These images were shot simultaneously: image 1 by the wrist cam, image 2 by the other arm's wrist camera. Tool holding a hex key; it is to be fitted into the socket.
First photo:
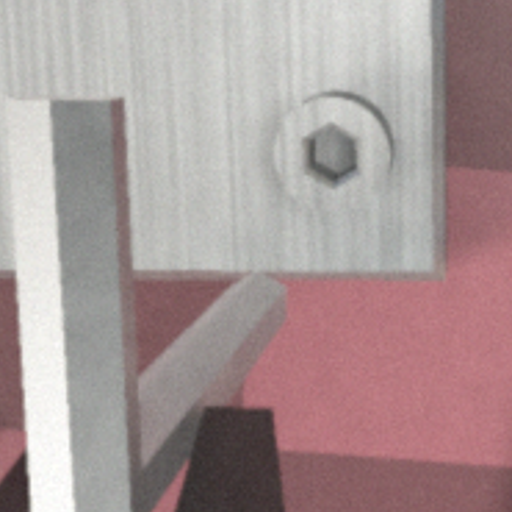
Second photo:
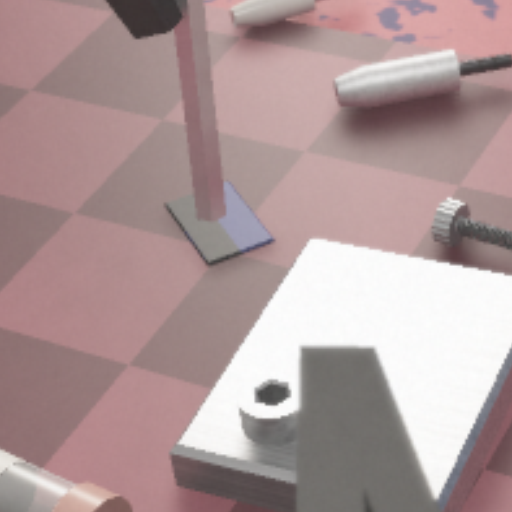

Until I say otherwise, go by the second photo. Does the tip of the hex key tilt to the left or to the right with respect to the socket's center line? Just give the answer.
Left

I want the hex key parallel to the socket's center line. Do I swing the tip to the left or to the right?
Right

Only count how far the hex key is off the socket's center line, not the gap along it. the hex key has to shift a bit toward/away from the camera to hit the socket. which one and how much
toward, 7 mm

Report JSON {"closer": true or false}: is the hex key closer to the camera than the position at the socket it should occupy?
{"closer": false}

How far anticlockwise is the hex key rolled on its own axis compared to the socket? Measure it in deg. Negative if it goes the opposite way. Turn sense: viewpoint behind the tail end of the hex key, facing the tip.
0.0

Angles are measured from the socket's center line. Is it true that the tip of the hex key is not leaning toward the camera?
Yes

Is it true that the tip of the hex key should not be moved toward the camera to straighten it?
No
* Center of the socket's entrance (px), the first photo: (332,155)
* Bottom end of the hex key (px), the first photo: (259,301)
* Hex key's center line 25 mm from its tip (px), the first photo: (208,361)
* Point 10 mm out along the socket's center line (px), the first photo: (322,168)
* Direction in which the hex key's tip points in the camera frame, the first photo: [-0.01, -0.21, 0.98]
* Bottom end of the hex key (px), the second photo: (211,213)
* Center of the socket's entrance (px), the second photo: (272,392)
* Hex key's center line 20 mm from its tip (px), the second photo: (200,116)
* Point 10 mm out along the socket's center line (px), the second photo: (265,351)
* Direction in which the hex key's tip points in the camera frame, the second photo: [0.04, 0.75, 0.66]
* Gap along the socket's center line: 37 mm
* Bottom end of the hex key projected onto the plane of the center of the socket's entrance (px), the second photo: (238,373)
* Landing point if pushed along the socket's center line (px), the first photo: (308,226)
